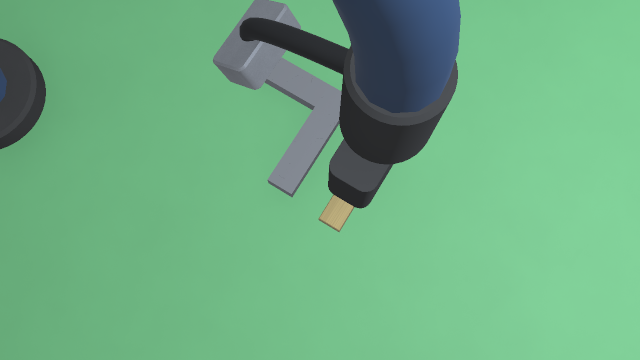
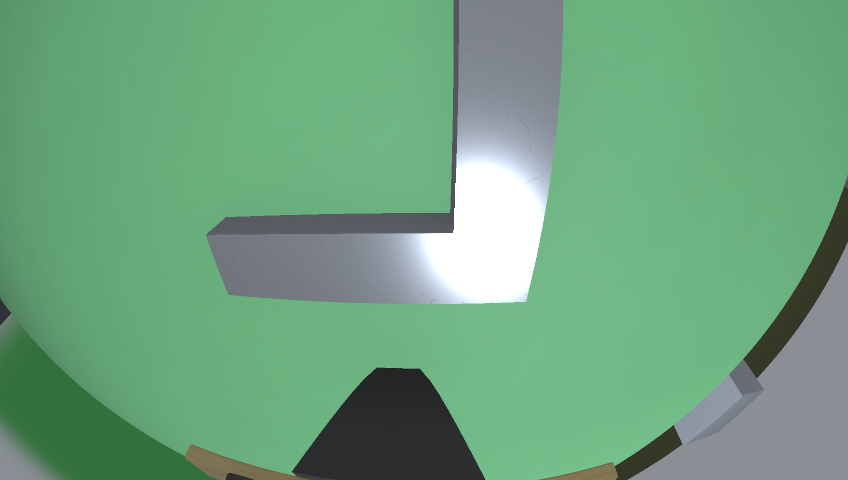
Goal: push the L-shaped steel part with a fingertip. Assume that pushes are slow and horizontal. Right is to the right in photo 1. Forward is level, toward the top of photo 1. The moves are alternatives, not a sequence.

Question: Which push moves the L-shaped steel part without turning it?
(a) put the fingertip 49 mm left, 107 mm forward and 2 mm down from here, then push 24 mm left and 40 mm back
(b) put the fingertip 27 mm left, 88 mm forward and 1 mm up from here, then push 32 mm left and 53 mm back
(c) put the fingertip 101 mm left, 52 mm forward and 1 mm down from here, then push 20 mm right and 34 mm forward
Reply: (b)

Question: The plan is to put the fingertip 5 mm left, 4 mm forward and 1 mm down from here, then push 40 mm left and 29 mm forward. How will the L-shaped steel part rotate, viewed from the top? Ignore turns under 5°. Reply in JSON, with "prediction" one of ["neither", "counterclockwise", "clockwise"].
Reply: {"prediction": "neither"}

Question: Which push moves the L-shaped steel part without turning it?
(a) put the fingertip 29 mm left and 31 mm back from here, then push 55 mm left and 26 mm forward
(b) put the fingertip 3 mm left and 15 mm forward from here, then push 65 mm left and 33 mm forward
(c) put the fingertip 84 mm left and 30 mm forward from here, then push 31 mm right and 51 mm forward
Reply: (b)
